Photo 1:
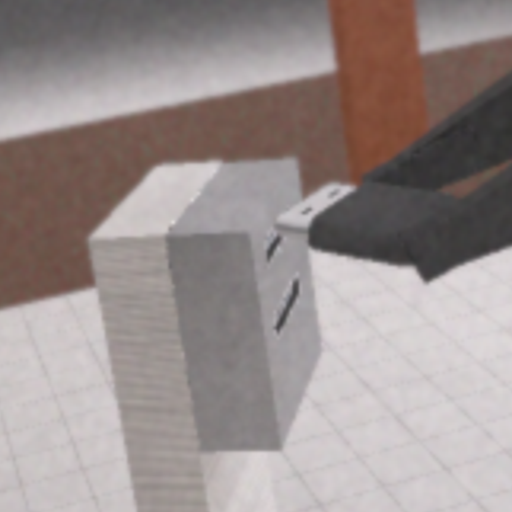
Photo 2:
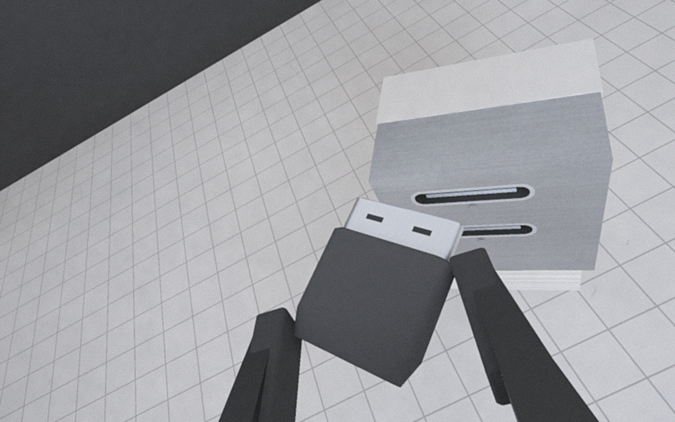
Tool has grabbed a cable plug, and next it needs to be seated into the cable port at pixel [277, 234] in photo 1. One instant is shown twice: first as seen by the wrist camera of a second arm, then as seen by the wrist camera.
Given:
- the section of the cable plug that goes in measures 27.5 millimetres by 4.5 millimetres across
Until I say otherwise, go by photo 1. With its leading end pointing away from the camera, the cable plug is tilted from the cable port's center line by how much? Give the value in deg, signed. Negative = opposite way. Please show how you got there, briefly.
If it were straight, the cable plug would be seen about 77° from end-on
It's seen about 62° from end-on
Its rear end leans 77 - 62 = 15° nearer to the camera, so its leading end points further from the camera
So: 15
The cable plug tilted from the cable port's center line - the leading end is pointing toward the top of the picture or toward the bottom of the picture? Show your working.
Leading end at (304, 208)
20 mm back along its center line: (383, 222)
If it were straight, that would be at (391, 203)
The difference has a component of 18.2 px toward the bottom of the picture
At about 4.54 px/mm, that's 18.2 / 4.54 = 4.0 mm
Its rear end leans asin(4.0 / 20) = 12° that way, so its leading end points toward the top of the picture
So: Up
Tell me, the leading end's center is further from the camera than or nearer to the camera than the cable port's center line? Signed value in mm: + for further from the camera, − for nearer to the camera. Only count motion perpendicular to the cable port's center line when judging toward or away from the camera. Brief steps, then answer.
Photo 1: leading end at (304, 208), cable port at (277, 234)
Photo 2: leading end at (407, 212), cable port at (469, 195)
Let g be the gap along the axis, d the offset away from photo 1's camera, and s the offset downward in photo 1
s ≈ -5.7 mm
In photo 1 it looks 6.5 mm out along the axis: 0.97 g + 0.24 d = 6.5
In photo 2 it looks -13.9 mm across the axis (right is positive): 0.98 d - 0.18 s = -13.9
Solving: g = 10.5 mm, d = -15.2 mm
So: -15.2
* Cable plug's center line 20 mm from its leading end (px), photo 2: (373, 290)
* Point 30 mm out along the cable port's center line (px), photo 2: (466, 309)
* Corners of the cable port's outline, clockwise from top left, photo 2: (413, 194), (528, 185), (529, 197), (417, 204)
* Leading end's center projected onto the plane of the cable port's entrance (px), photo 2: (411, 176)
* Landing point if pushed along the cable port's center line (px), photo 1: (260, 211)
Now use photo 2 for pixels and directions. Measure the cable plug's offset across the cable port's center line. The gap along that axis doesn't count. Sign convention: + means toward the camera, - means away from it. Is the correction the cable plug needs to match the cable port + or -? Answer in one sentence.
The correction is -.
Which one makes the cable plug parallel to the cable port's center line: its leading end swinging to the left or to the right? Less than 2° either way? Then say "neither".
Left
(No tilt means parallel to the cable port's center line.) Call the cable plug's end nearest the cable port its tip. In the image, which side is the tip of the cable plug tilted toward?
Right
